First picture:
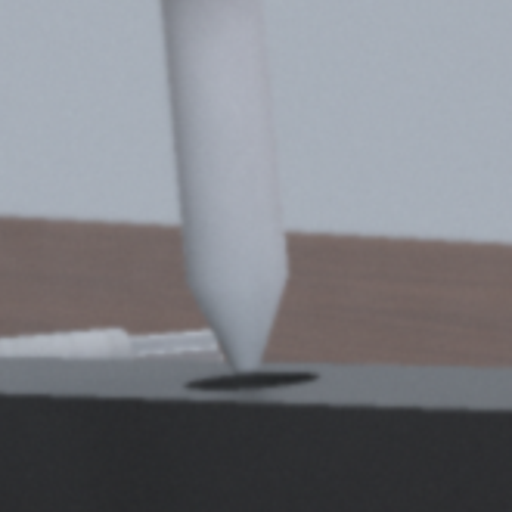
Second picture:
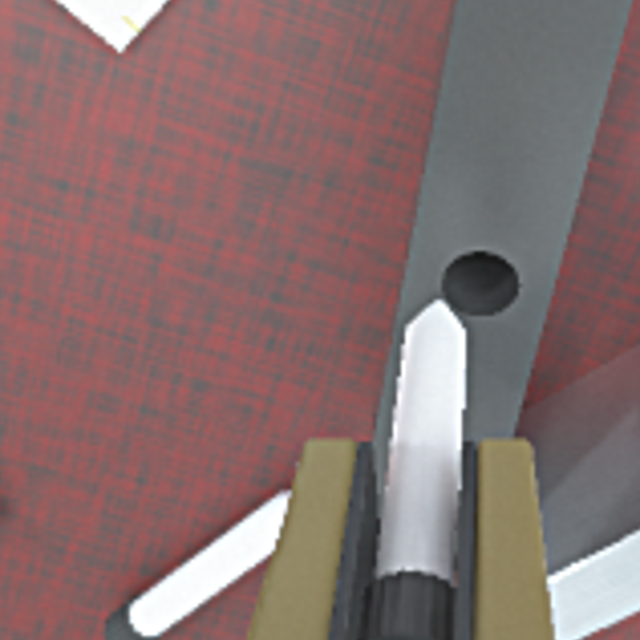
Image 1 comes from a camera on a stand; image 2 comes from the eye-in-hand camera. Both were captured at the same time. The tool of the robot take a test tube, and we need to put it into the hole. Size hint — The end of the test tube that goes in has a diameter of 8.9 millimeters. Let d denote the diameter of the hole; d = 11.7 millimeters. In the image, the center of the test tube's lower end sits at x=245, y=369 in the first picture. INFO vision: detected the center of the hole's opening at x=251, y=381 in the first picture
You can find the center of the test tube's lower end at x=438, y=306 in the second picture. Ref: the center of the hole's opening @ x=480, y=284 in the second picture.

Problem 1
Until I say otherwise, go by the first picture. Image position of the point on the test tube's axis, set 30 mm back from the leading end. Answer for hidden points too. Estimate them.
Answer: x=214, y=29
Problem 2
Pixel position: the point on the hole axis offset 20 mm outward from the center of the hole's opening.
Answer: x=233, y=147
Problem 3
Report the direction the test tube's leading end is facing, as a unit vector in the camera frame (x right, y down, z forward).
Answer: [0.09, 1.00, -0.02]
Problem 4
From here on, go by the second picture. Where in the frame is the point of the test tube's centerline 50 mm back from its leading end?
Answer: x=416, y=560
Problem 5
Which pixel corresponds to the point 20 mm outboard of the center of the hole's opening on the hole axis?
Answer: x=478, y=365
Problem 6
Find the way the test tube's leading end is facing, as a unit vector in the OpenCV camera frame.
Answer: [0.00, -0.53, 0.85]
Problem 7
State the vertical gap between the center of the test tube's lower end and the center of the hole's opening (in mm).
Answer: 0.2 mm
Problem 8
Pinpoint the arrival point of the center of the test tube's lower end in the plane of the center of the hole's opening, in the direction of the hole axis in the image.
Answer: x=438, y=306
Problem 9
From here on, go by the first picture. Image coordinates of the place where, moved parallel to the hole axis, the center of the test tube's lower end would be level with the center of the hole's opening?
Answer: x=245, y=371
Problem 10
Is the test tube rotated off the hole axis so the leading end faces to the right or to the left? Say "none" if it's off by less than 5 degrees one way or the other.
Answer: none
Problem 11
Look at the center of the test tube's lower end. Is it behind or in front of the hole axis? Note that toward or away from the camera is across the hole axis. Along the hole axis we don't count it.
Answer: Behind
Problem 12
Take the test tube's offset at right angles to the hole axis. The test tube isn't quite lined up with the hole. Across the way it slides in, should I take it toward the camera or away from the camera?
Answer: toward
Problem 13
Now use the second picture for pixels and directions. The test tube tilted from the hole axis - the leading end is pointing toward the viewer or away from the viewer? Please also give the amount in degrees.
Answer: Toward, 1 degree
